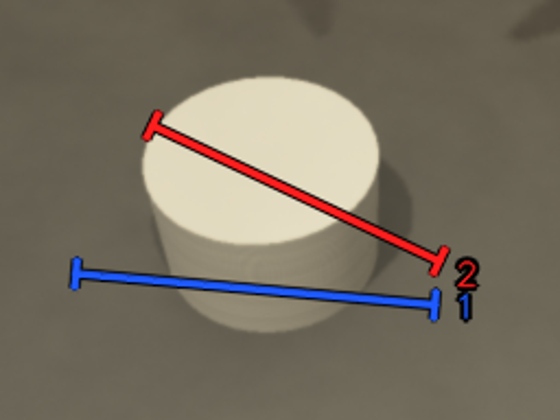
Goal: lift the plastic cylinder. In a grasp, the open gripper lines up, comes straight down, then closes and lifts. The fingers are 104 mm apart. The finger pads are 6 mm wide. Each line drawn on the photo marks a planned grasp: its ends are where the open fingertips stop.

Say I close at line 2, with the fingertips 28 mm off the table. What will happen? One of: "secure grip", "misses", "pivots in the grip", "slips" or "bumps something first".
secure grip
